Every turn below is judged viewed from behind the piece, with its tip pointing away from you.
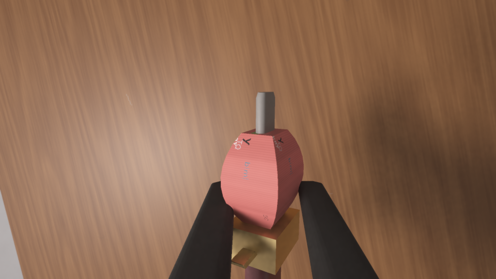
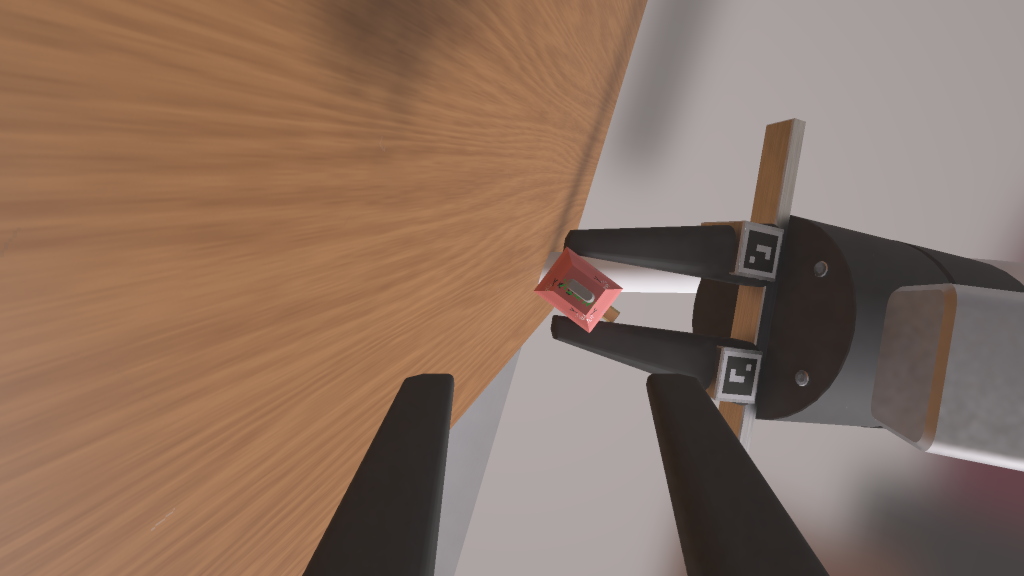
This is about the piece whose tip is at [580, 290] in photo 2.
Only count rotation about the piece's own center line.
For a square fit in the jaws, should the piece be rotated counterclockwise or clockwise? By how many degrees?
28° clockwise

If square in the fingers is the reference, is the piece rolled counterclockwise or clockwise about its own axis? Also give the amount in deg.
28° counterclockwise
